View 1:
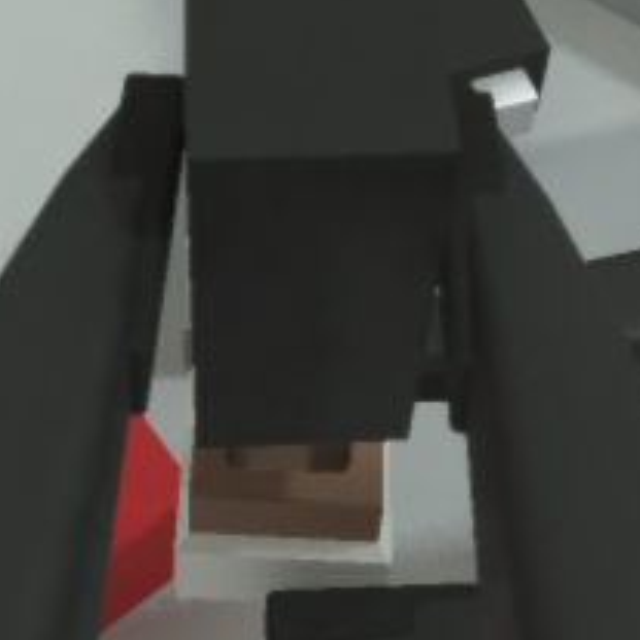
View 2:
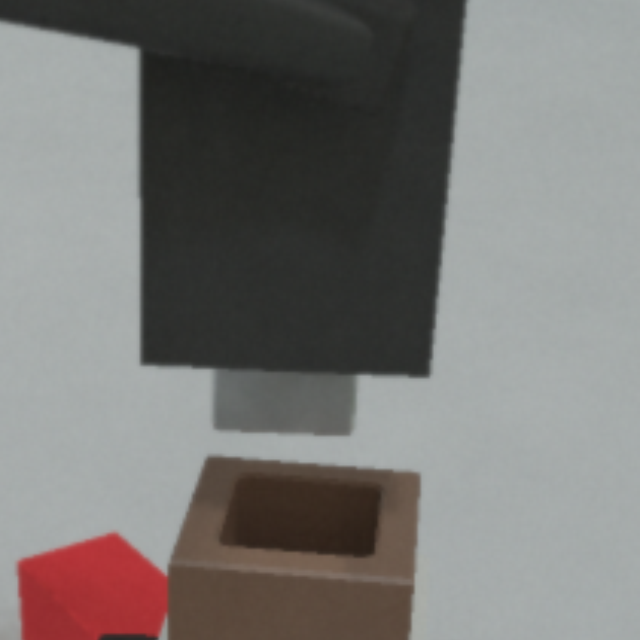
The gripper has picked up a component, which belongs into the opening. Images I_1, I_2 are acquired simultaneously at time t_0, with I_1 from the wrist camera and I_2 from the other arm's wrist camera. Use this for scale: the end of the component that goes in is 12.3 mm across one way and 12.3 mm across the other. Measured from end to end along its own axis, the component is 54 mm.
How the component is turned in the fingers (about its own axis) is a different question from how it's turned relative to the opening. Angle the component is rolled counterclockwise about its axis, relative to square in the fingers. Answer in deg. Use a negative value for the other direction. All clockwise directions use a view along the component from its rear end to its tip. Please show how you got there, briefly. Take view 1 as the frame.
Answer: Across its tip, its midline runs from (238, 379) to (346, 375)
Square in the fingers, that would run from (238, 374) to (347, 380)
So it's rolled about 6° counterclockwise
So: 6

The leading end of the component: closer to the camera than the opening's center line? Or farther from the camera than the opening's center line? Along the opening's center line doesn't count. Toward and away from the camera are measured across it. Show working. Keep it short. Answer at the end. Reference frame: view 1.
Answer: View 1: tip at (292, 377), opening at (289, 409)
View 2: tip at (283, 405), opening at (302, 512)
Let g be the gap along the axis, d the offset away from view 1's camera, and s the offset to the right in view 1
s ≈ 0.1 mm
In view 1 it looks 3.2 mm out along the axis: 0.48 g + 0.88 d = 3.2
In view 2 it looks 9.4 mm out along the axis: 0.88 g - 0.05 d - 0.47 s = 9.4
Solving: g = 10.6 mm, d = -2.2 mm
So: Closer

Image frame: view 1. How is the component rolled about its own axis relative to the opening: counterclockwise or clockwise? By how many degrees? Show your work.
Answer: Across its tip, its midline runs from (238, 379) to (346, 375)
Matched to the opening, that would run from (238, 374) to (347, 380)
So it's rolled about 6° counterclockwise
So: 6° counterclockwise
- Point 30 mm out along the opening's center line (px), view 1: (299, 256)
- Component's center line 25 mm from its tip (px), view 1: (301, 241)
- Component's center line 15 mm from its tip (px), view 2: (290, 244)
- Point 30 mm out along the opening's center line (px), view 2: (317, 196)
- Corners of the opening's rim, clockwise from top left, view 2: (237, 472), (381, 484), (373, 556), (216, 543)
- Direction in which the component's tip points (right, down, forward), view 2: [-0.04, 0.91, 0.41]
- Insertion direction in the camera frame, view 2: [-0.04, 0.91, 0.41]
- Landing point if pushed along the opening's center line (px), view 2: (279, 511)
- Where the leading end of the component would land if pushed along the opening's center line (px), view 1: (289, 427)

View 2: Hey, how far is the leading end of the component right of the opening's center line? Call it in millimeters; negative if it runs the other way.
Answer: -2.1

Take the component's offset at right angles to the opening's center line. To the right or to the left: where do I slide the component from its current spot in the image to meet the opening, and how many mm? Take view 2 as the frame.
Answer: To the right, 2.1 mm
